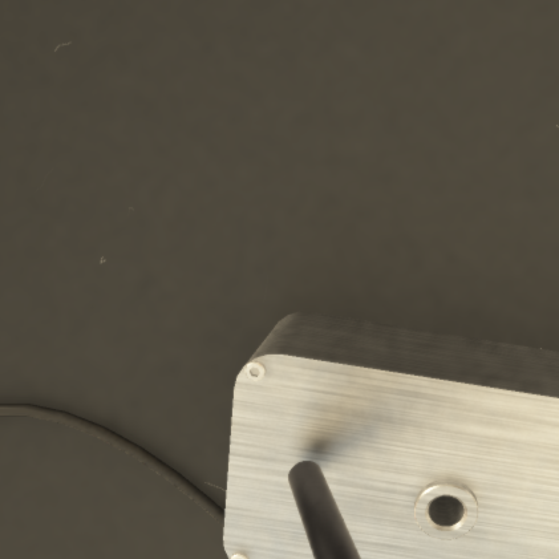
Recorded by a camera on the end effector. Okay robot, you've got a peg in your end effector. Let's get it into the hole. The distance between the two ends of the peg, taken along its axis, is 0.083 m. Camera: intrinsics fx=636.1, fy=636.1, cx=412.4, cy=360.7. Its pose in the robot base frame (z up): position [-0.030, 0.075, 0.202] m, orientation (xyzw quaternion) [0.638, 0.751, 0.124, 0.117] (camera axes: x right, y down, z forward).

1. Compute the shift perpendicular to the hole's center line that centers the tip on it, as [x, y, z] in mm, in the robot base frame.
[7.8, 40.8, 0.0]
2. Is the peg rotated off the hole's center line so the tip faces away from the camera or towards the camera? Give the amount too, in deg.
away, 3°
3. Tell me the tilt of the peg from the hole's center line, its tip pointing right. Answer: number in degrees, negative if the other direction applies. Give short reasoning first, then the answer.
Tip at [304, 474]
30 mm back along its center line: [328, 534]
If it were straight, that would be at [280, 540]
The difference has a component of 45.5 px right
At about 4.38 px/mm, that's 45.5 / 4.38 = 10.4 mm
Its back end leans asin(10.4 / 30) = 20° that way, so its tip points left
So: -20
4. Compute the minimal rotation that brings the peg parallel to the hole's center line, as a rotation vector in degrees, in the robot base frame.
[20, 4, 0]
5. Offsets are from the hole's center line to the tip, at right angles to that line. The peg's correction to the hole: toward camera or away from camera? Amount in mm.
Away from camera, 8.9 mm.
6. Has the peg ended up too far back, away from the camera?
No
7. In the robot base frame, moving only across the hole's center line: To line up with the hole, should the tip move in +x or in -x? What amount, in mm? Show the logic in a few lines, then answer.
Move right ≈ 40.6 mm, along [-0.03, 1.00, 0.00]
Move away from the camera ≈ 8.9 mm, along [1.00, 0.03, 0.00]
x: 40.6 × -0.03 + 8.9 × 1.0 = 7.7 mm
So: +x, 7.7 mm
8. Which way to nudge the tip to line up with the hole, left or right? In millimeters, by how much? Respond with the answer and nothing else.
right, 40.6 mm
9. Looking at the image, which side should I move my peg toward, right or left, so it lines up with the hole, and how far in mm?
Right, 40.6 mm
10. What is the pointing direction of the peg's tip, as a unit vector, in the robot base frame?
[0.06, -0.35, -0.94]
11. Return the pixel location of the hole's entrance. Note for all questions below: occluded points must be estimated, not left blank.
[446, 513]
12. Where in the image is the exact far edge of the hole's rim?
[443, 528]
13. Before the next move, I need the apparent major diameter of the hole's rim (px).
36 px
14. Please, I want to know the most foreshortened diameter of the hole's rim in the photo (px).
31 px
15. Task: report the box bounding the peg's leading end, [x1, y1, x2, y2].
[291, 462, 316, 485]
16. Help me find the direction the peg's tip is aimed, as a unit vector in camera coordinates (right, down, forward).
[-0.33, -0.31, 0.89]
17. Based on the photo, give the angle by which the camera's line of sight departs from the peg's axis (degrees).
30°
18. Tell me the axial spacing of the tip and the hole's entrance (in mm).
3.5 mm
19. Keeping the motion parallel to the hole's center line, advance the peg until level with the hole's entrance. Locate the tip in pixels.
[306, 467]
